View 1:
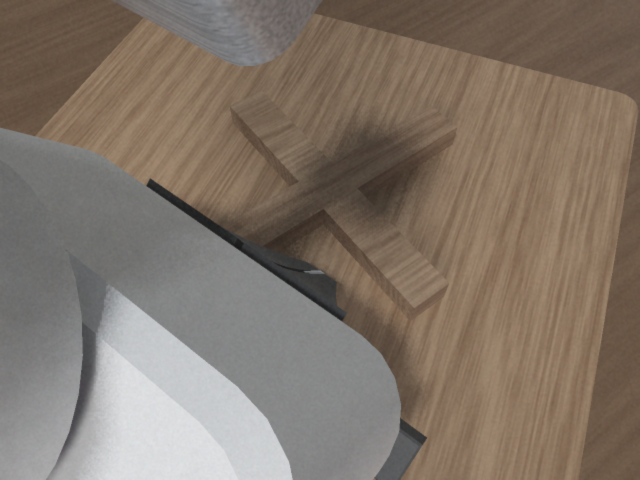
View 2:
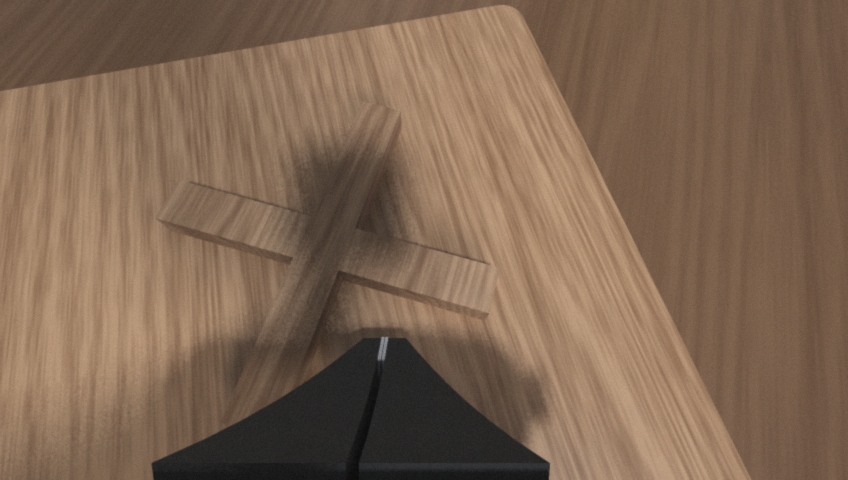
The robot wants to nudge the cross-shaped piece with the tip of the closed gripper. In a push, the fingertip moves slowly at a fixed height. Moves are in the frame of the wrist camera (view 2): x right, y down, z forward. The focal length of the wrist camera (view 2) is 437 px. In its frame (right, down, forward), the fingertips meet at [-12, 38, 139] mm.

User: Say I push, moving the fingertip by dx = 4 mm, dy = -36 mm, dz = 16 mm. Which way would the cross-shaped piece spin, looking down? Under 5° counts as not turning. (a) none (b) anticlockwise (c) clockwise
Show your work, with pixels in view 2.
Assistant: The push goes from [385, 360] to [401, 244].
In view 2, it goes mostly up.
The center of mass is at [327, 248].
The push's line passes right of the center of mass.
Pushing up, right of the center of mass, turns it counterclockwise.
Answer: b

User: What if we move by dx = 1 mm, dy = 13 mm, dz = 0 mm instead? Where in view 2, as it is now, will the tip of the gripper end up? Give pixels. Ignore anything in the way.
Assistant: [389, 402]
